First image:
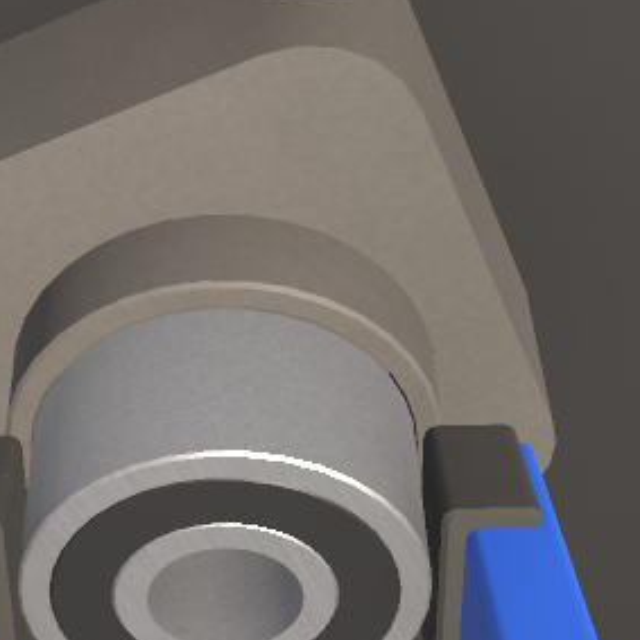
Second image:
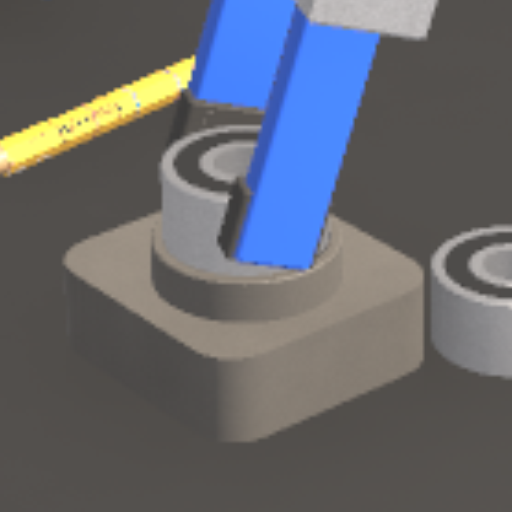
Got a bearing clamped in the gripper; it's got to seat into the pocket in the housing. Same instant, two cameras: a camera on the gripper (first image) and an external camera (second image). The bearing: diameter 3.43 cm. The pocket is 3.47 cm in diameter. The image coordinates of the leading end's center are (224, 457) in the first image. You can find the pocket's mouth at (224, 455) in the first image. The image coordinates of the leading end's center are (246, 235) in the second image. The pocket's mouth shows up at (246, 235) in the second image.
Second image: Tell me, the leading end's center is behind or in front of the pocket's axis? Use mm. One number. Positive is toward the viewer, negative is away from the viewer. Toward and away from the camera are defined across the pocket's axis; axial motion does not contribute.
0.0
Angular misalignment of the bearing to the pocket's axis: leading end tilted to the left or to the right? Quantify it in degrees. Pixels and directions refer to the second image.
0.1° left
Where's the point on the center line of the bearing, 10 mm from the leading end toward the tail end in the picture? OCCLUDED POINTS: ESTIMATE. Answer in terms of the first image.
(224, 539)
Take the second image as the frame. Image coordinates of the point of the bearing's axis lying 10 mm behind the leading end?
(245, 191)
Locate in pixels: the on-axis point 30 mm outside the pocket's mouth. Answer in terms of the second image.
(243, 103)
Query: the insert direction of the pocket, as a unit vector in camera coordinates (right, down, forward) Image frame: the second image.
[0.02, 0.92, 0.38]
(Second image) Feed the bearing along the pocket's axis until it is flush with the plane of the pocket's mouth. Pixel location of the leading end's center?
(246, 235)
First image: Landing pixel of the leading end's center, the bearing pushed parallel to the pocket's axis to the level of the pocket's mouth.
(224, 455)
